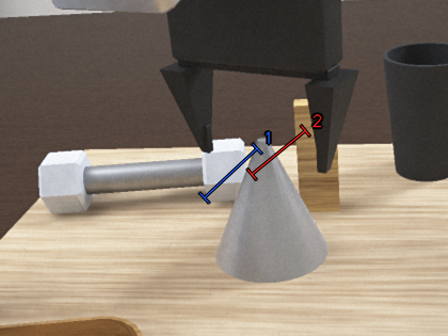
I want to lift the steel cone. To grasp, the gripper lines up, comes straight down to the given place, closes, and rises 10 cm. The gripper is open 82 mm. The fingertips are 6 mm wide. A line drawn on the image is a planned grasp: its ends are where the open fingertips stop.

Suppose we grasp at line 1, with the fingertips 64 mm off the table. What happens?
The fingers miss it, and close on air.
